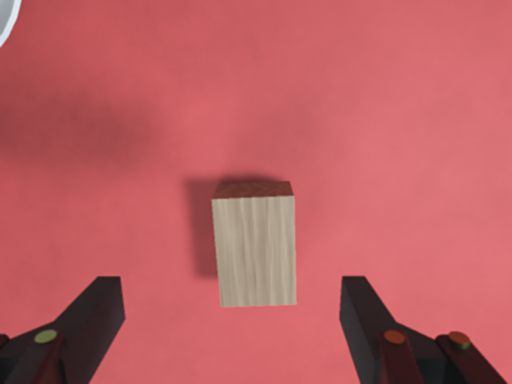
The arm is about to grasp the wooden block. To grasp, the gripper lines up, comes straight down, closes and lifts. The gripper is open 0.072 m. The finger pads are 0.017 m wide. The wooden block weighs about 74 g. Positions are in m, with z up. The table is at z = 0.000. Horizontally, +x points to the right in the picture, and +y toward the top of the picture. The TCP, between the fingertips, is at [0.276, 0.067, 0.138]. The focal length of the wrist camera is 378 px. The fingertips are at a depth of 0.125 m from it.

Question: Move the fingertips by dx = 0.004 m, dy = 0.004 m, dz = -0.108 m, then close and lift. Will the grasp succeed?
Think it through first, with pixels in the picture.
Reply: Open fingertips: [191, 193] and [311, 192]
Their height above the table: 0.030 m
Way in: clear.
The fingers overlap it by 0.004 m from their tips.
Width at the pads: 0.048 m
Once gripped, the pads press on it head-on.
Weight: about 74 g
Center of mass: [256, 242], 0.035 m horizontally from the middle of where it's gripped
The pads can hold that.
Answer: Yes.

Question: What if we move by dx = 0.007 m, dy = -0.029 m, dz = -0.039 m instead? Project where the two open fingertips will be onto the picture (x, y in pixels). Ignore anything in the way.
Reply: [175, 306] and [334, 306]

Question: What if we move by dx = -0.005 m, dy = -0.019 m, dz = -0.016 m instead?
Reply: [129, 318] and [315, 318]
